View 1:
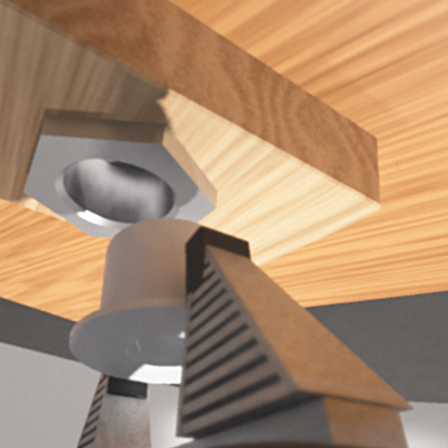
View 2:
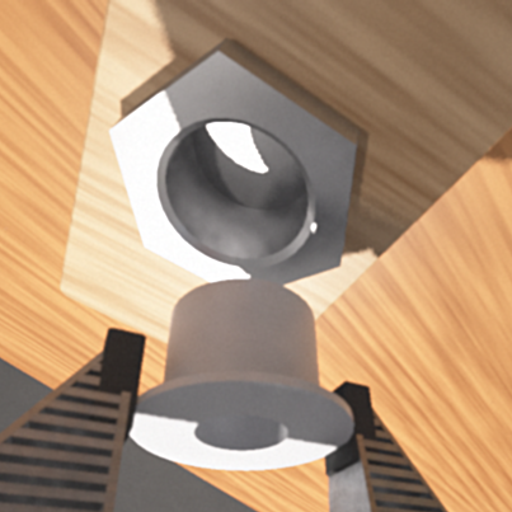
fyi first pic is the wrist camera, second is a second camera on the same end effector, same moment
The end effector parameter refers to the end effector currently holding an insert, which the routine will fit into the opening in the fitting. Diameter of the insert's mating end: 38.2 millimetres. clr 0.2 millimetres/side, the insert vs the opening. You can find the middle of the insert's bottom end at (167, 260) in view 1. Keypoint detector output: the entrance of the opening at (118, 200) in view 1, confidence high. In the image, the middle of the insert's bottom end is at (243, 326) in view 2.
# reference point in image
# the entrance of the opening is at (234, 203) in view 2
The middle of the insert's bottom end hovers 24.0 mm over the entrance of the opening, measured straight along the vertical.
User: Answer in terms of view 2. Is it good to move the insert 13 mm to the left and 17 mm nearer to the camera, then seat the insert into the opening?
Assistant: No. Swing the insert's tail end 13° to the left, pivoting on its leading end. Then make that move, and guide it straight in.
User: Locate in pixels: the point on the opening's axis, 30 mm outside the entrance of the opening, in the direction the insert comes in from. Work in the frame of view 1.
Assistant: (104, 280)
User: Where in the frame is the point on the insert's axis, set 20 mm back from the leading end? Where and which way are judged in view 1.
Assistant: (167, 317)
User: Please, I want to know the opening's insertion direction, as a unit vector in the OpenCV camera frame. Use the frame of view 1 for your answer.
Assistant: [0.11, -0.95, 0.29]
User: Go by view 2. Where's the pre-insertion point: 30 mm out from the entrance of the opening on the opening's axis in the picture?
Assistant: (201, 281)
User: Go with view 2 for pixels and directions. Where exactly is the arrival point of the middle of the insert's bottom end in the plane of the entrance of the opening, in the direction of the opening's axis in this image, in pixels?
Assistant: (261, 267)
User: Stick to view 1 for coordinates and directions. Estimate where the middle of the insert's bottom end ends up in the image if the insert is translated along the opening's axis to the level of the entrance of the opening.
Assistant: (176, 194)
